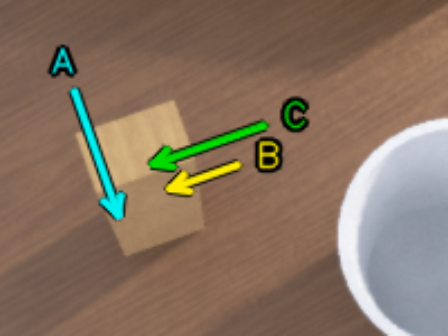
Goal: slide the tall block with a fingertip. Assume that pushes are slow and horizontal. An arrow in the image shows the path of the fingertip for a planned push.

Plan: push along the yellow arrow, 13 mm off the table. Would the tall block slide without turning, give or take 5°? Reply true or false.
false
